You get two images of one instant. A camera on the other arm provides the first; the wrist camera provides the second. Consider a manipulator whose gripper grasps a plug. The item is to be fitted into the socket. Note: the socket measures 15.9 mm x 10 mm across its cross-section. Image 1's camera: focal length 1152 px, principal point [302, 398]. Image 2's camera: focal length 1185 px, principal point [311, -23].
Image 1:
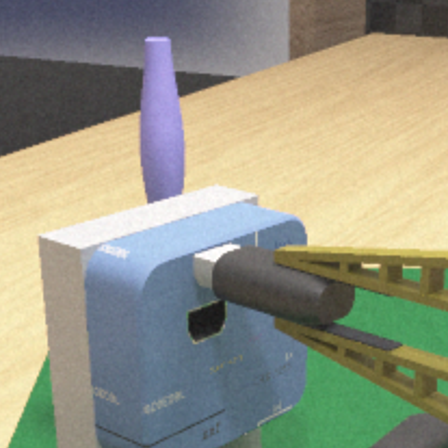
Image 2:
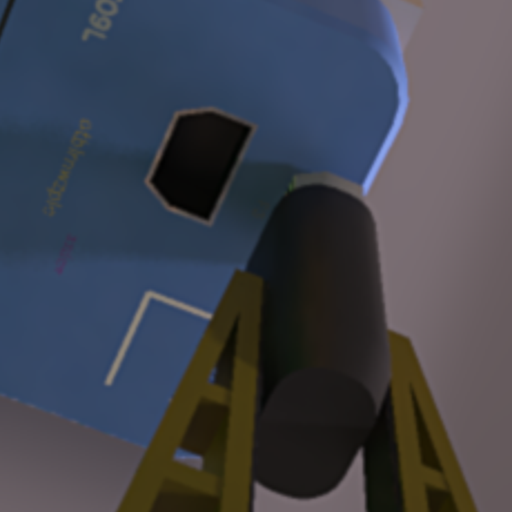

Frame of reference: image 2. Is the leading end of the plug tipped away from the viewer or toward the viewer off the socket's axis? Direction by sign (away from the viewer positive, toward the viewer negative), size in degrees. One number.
0.0
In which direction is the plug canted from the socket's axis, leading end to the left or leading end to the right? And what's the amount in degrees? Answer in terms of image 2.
0.0°
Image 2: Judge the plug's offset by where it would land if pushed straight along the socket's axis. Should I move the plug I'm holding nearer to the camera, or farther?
I should move it nearer.
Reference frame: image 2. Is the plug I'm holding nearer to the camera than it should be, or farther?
It's farther than it should be.
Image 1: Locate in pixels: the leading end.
[211, 265]
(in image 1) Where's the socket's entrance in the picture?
[207, 321]
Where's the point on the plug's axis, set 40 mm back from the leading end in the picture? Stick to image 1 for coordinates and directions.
[318, 296]
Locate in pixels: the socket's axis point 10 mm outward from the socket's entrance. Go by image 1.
[232, 329]
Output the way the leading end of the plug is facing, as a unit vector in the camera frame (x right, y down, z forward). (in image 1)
[-0.77, -0.28, 0.58]
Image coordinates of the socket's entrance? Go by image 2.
[197, 161]
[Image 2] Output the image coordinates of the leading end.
[309, 218]
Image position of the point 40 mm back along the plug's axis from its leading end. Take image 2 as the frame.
[309, 396]
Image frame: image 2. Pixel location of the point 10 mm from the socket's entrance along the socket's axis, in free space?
[190, 194]
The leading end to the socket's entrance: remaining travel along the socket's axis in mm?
1.4 mm
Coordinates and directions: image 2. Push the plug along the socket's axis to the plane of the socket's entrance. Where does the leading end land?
[309, 213]
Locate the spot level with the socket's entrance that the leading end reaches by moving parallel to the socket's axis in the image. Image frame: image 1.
[208, 264]
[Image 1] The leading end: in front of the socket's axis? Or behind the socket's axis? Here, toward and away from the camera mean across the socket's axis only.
in front
